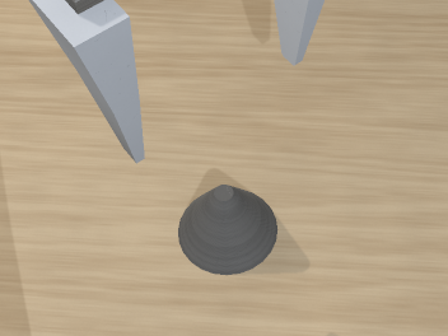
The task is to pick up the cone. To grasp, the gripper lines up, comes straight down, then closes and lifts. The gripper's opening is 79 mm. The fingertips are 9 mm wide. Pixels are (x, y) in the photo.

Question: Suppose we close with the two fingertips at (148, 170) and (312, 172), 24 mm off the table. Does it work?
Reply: No
